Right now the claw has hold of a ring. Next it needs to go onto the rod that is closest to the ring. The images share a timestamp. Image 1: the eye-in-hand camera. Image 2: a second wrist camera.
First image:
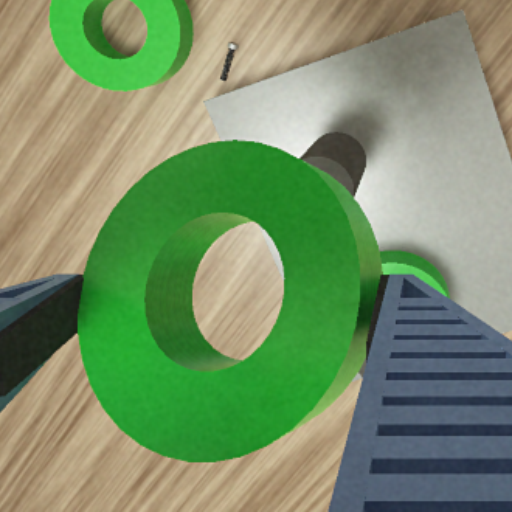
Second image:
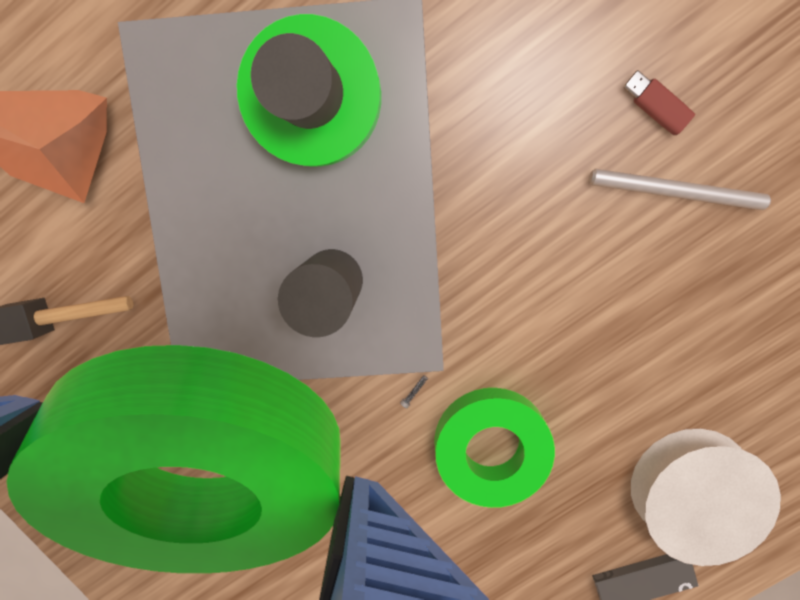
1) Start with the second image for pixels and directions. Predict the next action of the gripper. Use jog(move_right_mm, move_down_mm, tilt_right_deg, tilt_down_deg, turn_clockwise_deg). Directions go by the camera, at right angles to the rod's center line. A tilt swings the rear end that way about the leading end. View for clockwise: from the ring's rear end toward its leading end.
jog(6.8, -7.4, -5, -30, 0)
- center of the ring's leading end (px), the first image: [253, 288]
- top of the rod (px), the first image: [318, 191]
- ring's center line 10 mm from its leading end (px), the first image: [224, 288]
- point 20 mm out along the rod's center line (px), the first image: [306, 210]
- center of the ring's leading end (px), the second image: [199, 440]
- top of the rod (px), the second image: [315, 301]
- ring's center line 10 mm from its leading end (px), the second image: [187, 490]
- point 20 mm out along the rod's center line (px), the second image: [303, 315]
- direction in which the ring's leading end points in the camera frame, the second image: [-0.07, -0.67, 0.74]
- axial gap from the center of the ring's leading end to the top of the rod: 88.6 mm
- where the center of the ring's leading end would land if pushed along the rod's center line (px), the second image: [295, 322]
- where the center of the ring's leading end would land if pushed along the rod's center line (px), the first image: [330, 166]
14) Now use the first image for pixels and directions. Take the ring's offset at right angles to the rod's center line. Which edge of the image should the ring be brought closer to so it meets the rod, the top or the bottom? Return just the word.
bottom
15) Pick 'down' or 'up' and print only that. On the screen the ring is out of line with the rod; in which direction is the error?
up
